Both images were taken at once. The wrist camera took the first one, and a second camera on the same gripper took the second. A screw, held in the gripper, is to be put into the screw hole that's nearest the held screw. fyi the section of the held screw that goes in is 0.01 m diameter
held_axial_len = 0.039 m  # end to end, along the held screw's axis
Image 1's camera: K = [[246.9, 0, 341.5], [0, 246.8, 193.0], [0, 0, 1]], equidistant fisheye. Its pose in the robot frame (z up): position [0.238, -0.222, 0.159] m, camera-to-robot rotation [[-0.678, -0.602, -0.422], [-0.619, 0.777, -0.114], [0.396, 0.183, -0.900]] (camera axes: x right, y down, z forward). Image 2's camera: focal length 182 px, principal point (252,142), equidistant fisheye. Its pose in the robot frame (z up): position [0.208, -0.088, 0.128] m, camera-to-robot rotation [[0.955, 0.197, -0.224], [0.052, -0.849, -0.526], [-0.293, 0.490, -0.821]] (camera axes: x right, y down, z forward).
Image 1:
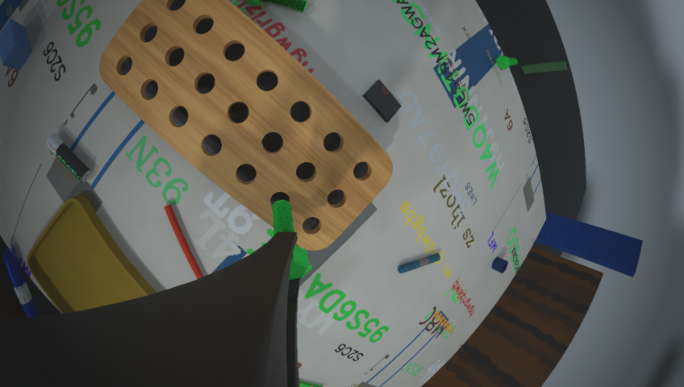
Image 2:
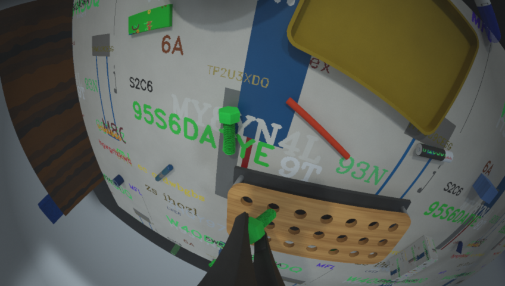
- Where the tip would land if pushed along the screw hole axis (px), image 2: (272,208)
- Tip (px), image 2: (271,213)

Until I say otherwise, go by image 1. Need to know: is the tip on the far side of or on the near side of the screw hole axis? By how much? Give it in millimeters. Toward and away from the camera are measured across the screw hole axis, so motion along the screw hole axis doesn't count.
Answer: 0.0 mm
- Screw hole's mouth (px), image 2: (273,208)
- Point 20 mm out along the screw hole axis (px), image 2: (268,224)
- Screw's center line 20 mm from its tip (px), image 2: (260,222)
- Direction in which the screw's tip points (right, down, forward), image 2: [0.48, 0.01, 0.88]
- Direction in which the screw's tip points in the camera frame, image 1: [-0.24, -0.66, 0.71]

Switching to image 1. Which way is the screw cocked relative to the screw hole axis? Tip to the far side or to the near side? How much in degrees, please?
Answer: 23° to the near side
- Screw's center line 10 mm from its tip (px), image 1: (282,220)
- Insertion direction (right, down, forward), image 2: [0.28, -0.33, 0.90]
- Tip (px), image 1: (281,206)
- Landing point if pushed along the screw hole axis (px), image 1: (280,201)
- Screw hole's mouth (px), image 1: (280,201)
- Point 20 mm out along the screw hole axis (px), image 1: (282,216)
